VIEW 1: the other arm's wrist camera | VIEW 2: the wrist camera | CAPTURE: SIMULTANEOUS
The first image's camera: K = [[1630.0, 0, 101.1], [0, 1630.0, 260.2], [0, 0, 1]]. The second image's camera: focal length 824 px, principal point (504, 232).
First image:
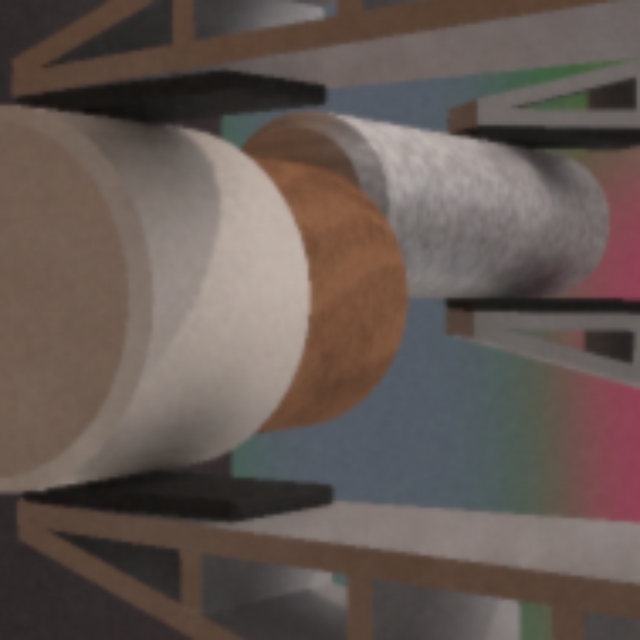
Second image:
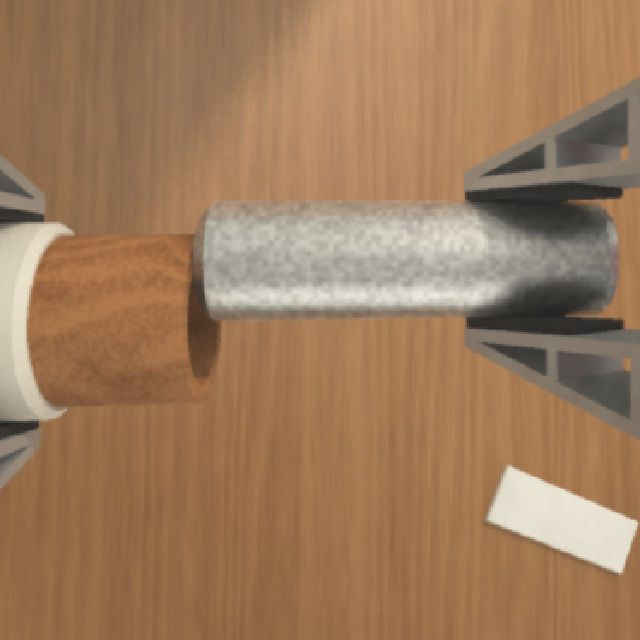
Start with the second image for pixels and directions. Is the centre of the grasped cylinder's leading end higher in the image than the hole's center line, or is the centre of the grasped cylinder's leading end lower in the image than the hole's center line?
higher

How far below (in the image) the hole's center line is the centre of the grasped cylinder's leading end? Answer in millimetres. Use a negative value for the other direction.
-7.2
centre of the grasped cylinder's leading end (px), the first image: (293, 204)
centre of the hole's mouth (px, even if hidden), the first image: (287, 294)
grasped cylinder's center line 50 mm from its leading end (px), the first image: (535, 224)
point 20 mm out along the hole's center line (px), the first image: (400, 293)
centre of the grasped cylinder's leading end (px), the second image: (204, 260)
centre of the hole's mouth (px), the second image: (203, 317)
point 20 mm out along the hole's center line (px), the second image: (363, 314)
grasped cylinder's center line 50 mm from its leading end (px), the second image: (590, 258)
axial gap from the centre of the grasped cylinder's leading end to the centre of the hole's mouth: 0.2 mm
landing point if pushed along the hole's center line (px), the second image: (203, 260)
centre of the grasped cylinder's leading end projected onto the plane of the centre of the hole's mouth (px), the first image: (292, 204)

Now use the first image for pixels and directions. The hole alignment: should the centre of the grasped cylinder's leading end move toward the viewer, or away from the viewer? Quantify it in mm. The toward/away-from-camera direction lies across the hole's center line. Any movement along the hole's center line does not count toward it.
away, 0.2 mm
